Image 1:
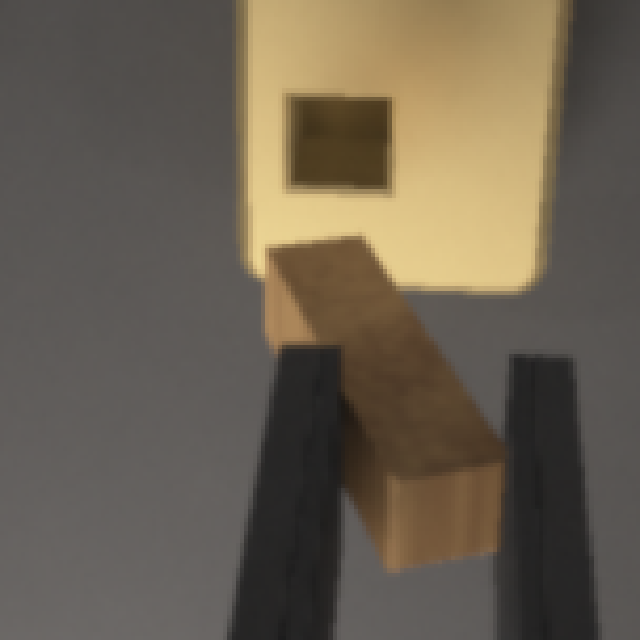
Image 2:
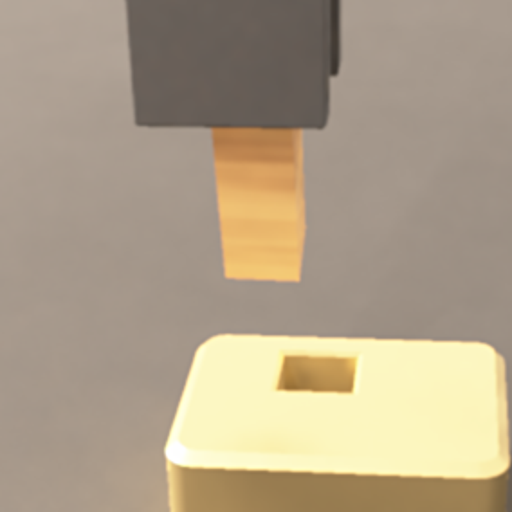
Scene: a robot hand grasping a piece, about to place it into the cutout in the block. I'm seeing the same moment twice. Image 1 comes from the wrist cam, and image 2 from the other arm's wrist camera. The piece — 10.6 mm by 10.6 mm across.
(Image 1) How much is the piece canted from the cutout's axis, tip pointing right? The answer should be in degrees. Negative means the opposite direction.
-21
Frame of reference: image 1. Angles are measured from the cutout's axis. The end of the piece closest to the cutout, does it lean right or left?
It leans left.
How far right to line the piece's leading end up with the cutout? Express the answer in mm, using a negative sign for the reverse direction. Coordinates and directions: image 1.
+0.2
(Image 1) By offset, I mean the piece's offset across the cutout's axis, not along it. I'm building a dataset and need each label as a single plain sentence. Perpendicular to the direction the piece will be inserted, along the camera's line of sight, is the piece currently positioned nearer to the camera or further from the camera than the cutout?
It is positioned further from the camera.
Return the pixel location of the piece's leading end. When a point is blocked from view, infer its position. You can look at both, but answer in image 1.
[312, 282]
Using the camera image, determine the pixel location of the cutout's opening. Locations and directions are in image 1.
[339, 144]
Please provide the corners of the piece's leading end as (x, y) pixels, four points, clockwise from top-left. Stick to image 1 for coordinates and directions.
[269, 249], [354, 237], [353, 313], [270, 326]
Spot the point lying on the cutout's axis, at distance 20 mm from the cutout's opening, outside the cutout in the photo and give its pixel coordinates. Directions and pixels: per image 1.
[324, 227]
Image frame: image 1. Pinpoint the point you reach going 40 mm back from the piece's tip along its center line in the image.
[440, 501]
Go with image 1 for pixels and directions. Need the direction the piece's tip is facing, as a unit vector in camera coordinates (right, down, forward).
[-0.39, -0.54, 0.75]
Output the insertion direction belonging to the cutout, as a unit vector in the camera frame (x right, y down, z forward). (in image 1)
[-0.03, -0.58, 0.82]
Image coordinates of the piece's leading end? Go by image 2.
[266, 255]
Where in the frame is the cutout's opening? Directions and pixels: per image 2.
[317, 371]
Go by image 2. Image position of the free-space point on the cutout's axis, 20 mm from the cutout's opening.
[316, 250]
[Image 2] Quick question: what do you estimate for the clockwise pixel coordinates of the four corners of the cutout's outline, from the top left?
[283, 351], [358, 353], [353, 391], [275, 389]
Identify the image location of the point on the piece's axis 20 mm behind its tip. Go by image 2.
[259, 152]
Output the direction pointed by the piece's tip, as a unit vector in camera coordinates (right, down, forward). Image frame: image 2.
[0.04, 0.61, 0.79]
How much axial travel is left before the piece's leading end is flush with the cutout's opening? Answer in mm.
18.4 mm
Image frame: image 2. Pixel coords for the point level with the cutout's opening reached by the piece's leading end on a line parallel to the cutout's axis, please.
[269, 365]
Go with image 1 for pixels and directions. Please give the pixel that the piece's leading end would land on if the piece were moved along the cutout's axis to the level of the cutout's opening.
[326, 202]
